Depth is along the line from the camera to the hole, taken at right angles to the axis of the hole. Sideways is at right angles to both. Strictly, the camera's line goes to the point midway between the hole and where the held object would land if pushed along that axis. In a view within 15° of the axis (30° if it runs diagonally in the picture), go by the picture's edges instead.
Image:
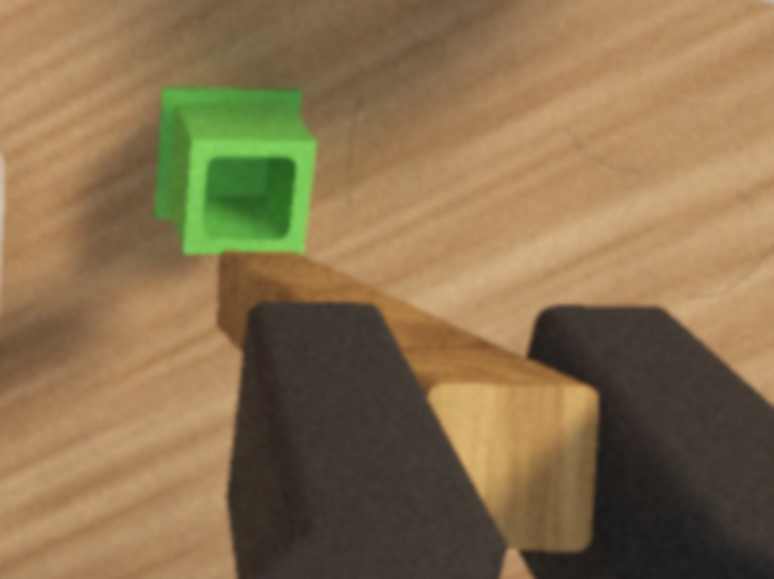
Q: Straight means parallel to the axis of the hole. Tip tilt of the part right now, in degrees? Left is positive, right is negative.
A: +7°
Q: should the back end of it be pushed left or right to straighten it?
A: left
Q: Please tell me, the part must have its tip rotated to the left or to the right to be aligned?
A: To the right.
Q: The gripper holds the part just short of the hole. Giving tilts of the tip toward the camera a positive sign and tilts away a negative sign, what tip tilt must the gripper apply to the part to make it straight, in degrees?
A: +16°
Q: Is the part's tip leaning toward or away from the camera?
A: It's leaning away from the camera.
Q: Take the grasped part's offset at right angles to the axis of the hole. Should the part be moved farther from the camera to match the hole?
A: No
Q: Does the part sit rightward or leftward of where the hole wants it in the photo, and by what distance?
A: Leftward, 4 mm
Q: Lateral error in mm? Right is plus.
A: -4 mm
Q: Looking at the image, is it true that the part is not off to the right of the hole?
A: Yes
